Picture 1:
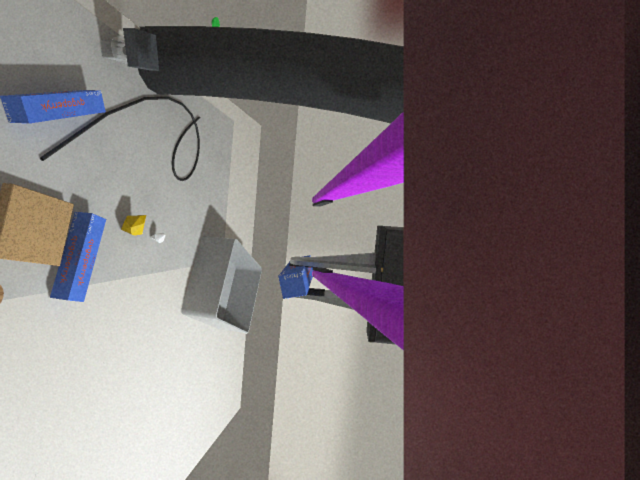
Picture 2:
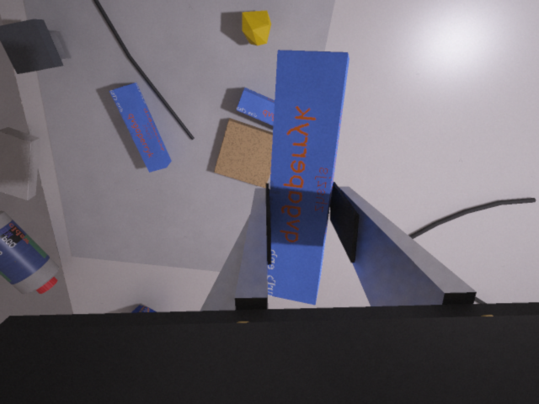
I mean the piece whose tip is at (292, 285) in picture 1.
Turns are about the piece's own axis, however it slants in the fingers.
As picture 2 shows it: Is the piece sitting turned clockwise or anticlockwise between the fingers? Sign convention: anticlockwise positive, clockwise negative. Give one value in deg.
-15.5
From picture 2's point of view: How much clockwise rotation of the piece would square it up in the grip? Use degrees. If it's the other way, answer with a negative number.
-15.5
